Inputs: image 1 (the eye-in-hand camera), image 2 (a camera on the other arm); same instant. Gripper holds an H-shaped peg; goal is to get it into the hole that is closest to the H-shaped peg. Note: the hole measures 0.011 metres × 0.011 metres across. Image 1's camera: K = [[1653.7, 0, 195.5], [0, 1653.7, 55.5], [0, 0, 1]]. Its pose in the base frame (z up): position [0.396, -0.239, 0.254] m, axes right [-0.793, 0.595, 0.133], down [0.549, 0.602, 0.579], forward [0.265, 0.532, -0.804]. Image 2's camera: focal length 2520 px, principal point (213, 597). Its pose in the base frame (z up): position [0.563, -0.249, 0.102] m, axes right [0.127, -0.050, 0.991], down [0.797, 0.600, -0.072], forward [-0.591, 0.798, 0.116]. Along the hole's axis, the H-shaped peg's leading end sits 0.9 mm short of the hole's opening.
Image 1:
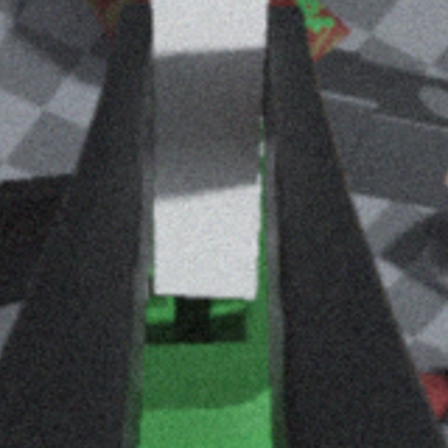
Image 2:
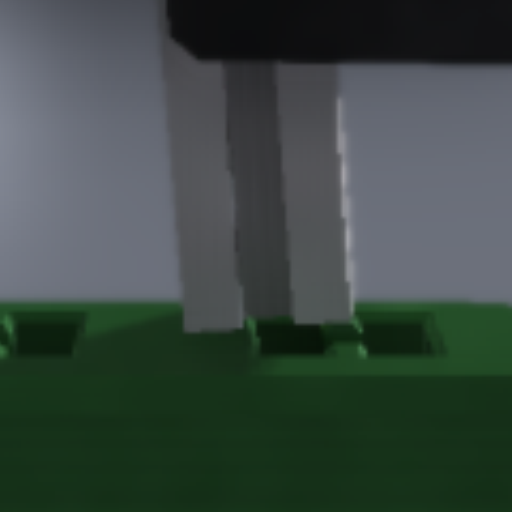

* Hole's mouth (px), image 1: (191, 301)
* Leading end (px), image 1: (207, 263)
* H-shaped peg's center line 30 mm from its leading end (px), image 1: (211, 24)
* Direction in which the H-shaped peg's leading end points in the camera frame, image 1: [-0.01, 0.84, 0.55]
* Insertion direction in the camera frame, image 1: [0.05, 0.79, 0.61]
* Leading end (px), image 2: (271, 312)
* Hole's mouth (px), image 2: (344, 332)
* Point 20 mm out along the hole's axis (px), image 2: (349, 11)
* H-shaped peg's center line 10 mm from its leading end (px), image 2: (259, 155)
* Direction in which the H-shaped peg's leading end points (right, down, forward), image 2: [0.08, 0.96, 0.28]
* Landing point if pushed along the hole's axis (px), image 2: (271, 326)
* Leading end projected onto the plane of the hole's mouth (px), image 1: (208, 268)

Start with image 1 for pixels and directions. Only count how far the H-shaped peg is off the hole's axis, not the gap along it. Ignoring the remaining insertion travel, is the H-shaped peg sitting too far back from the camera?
Yes.

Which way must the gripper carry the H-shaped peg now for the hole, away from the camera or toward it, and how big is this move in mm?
Toward the camera, 4.5 mm.

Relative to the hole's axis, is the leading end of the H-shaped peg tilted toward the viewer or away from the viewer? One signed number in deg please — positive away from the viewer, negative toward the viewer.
-4

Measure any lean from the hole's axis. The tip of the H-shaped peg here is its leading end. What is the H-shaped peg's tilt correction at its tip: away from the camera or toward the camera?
The tip needs 4° away from the camera.

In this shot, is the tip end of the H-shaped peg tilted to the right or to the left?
It's tilted to the left.

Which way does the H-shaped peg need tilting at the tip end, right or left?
Right

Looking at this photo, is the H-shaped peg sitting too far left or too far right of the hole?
It's sitting too far right.

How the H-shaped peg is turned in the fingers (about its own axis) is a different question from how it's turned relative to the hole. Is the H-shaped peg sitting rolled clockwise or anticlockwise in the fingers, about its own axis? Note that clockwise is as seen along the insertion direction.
Clockwise

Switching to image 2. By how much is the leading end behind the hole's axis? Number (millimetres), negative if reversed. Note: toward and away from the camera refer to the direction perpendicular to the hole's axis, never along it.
1.6
